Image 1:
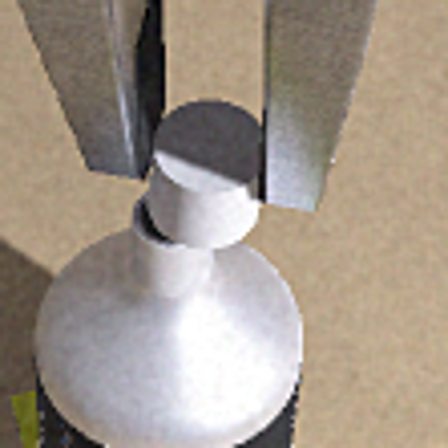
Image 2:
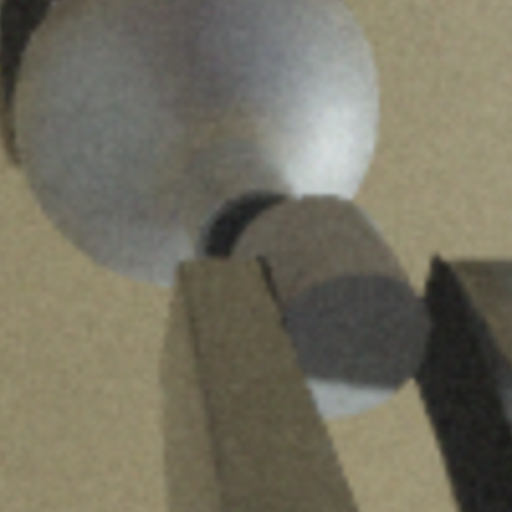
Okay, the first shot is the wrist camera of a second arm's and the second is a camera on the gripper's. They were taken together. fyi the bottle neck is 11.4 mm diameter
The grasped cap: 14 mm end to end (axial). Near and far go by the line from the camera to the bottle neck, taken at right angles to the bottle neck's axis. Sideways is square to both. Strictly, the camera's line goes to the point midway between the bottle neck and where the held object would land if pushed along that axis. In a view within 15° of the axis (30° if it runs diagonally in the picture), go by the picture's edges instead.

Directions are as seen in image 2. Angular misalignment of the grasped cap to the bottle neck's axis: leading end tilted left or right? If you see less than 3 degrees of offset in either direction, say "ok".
ok

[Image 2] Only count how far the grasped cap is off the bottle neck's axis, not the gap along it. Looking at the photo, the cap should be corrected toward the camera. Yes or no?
Yes

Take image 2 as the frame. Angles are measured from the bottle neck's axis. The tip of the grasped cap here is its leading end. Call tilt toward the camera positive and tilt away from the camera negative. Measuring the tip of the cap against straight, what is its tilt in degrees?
+5°

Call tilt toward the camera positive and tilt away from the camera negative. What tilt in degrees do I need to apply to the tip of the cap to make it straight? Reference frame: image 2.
-5°

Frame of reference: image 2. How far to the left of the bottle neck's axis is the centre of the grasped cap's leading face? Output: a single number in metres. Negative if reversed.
-0.0036

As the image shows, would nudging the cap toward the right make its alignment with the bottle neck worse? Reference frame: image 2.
Yes
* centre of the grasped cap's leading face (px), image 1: (202, 204)
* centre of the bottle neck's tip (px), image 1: (172, 214)
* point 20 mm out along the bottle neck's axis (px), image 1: (175, 118)
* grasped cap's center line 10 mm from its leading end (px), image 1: (208, 161)
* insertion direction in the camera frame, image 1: [0.09, 0.56, 0.82]
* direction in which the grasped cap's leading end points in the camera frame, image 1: [0.05, 0.50, 0.87]
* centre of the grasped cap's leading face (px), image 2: (305, 263)
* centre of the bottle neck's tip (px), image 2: (254, 244)
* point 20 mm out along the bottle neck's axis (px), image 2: (302, 357)
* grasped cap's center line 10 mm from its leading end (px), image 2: (336, 324)
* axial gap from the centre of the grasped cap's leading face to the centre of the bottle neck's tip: 0.0035 m
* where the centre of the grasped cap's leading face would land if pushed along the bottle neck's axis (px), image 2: (297, 245)
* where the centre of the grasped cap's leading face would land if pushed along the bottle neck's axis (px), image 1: (201, 220)
